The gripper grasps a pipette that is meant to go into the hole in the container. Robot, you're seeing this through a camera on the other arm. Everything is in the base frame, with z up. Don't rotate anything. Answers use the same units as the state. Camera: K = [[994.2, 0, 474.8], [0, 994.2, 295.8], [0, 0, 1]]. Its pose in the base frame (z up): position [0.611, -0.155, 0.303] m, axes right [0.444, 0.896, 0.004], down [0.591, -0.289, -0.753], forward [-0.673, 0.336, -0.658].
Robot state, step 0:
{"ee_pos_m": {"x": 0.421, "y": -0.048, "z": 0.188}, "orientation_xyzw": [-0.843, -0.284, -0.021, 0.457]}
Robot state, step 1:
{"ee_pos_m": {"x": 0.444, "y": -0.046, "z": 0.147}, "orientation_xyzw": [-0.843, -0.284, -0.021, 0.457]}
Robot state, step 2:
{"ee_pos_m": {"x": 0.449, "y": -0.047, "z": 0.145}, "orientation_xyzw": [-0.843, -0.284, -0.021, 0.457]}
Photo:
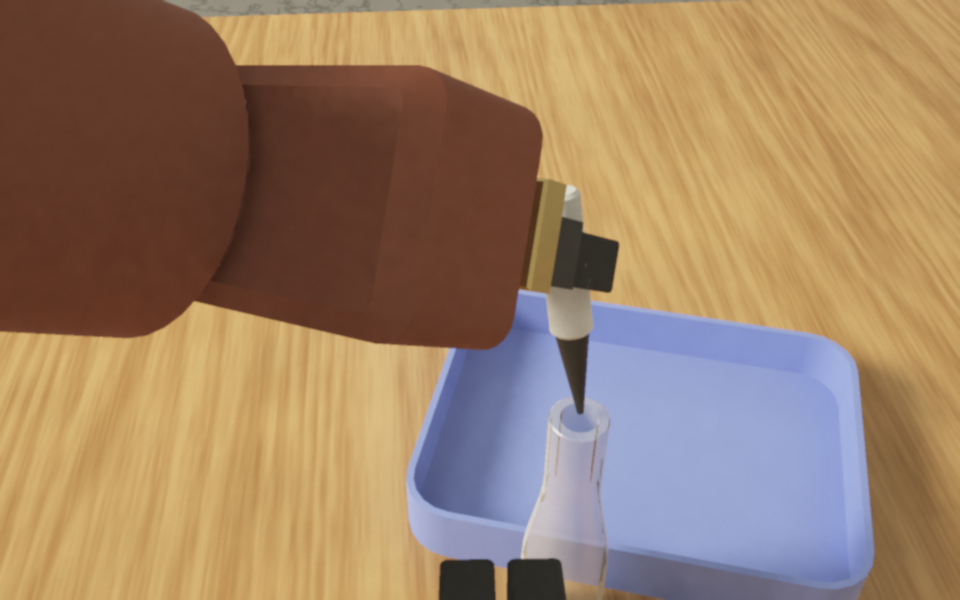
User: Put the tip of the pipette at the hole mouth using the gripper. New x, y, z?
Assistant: {"x": 0.449, "y": -0.047, "z": 0.143}
